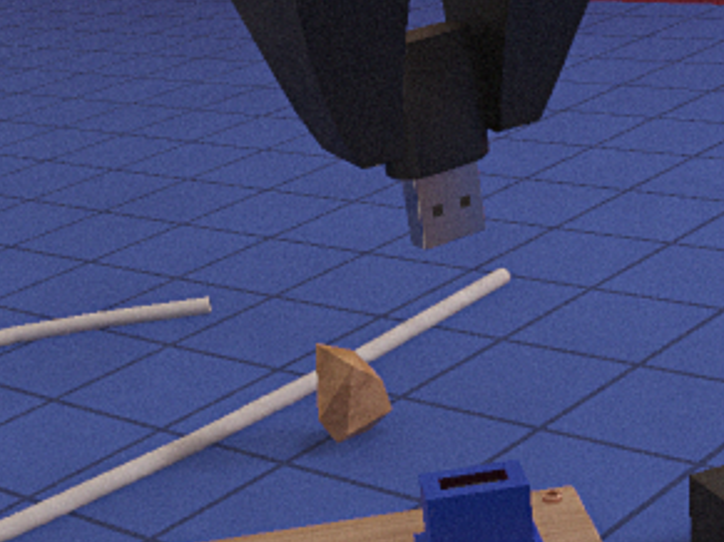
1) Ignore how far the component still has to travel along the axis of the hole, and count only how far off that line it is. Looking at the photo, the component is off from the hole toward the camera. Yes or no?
Yes
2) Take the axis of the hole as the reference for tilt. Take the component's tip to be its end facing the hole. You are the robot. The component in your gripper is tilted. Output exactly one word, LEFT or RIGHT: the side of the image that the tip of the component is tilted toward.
RIGHT
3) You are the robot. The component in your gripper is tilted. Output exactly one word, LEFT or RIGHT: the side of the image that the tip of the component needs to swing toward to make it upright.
LEFT
